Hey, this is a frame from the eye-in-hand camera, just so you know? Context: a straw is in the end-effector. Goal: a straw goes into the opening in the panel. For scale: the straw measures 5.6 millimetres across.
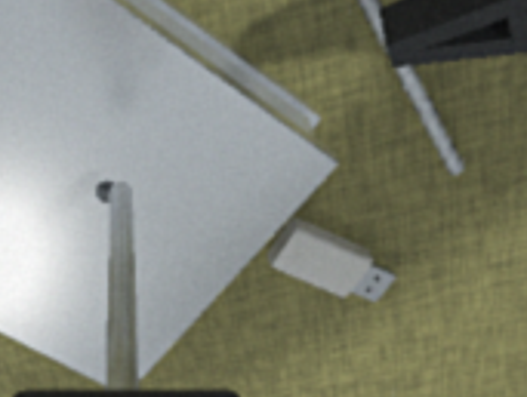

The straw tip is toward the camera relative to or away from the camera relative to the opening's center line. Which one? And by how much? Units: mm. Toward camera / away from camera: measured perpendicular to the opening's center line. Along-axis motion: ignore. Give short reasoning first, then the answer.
Tip at (121, 192), opening at (107, 192)
Gap along the axis ≈ 29.6 mm
Pushed straight in, it lands at (121, 140)
Its miss has a component of 52.0 px toward the camera
Scale that way ≈ 3.34 px/mm
Offset = 52.0 / 3.34 = 15.6 mm
Answer: toward, 15.6 mm
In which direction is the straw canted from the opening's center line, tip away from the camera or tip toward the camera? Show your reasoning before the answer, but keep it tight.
Tip at (121, 192)
50 mm back along its center line: (121, 282)
If it were straight, that would be at (120, 310)
The difference has a component of 26.6 px toward the camera
At about 4.12 px/mm, that's 26.6 / 4.12 = 6.5 mm
Its tail end leans asin(6.5 / 50) = 7° that way, so its tip points away from the camera
Answer: away
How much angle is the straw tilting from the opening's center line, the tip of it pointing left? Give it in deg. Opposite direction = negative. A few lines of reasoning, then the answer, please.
Tip at (121, 192)
50 mm back along its center line: (121, 282)
If it were straight, that would be at (120, 310)
The difference has a component of 0.5 px right
At about 4.96 px/mm, that's 0.5 / 4.96 = 0.1 mm
Its tail end leans asin(0.1 / 50) = 0° that way
Answer: 0
